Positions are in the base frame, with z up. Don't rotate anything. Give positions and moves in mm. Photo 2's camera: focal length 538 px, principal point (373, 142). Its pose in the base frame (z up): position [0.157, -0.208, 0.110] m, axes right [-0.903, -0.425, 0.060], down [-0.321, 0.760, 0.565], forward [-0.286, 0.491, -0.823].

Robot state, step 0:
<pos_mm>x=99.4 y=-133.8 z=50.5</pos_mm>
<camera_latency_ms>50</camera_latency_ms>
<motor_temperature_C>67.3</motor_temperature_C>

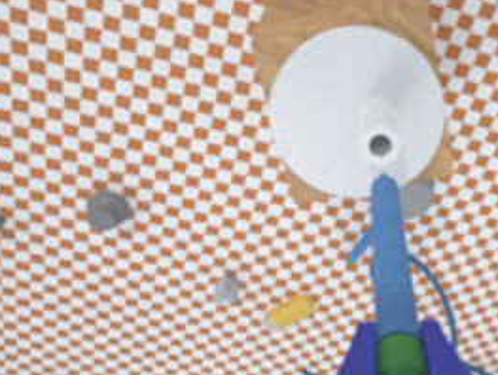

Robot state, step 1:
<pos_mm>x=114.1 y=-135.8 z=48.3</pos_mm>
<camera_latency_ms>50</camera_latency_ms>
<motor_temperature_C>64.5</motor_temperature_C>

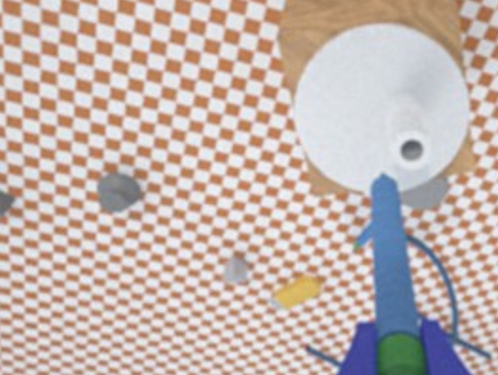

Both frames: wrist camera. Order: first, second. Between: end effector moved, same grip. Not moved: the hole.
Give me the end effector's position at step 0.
x=99.4 y=-133.8 z=50.5
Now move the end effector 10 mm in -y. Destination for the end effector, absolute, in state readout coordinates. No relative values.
x=114.1 y=-145.8 z=48.3
